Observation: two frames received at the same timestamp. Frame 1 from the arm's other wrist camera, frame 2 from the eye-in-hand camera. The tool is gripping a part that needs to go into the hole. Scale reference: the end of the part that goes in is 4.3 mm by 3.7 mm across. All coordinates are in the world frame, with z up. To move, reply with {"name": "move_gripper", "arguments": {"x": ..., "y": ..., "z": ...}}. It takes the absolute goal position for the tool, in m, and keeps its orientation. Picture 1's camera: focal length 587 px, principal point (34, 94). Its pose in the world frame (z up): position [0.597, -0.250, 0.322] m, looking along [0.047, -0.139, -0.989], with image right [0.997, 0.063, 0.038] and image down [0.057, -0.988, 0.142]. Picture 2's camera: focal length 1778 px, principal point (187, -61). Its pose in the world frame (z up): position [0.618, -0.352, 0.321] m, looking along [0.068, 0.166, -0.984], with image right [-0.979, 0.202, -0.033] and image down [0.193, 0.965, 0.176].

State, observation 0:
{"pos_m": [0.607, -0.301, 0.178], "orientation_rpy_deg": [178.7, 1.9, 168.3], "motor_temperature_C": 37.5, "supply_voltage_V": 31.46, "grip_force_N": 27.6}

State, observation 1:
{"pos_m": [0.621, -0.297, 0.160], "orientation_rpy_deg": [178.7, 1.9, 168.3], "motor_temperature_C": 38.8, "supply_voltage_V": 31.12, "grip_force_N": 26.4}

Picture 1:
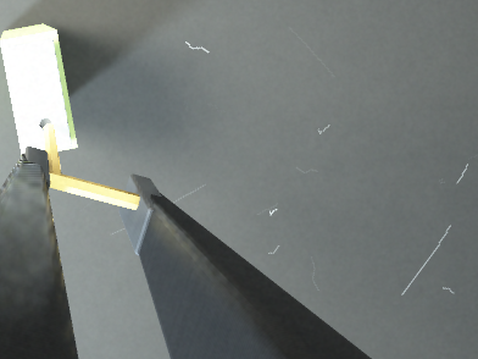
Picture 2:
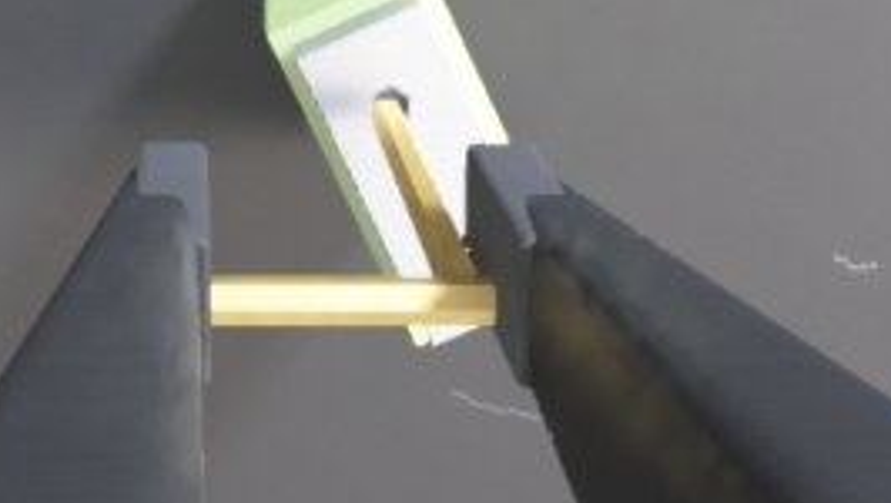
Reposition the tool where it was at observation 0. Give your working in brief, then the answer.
Now at [0.621, -0.297, 0.160]
Move by [-0.014, -0.004, 0.018]
x: 0.621 - 0.014 = 0.607
y: -0.297 - 0.004 = -0.301
z: 0.160 + 0.018 = 0.178
So: {"name": "move_gripper", "arguments": {"x": 0.607, "y": -0.301, "z": 0.178}}

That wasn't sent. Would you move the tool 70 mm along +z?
{"name": "move_gripper", "arguments": {"x": 0.621, "y": -0.297, "z": 0.230}}

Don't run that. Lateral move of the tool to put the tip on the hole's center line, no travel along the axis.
{"name": "move_gripper", "arguments": {"x": 0.620, "y": -0.296, "z": 0.160}}
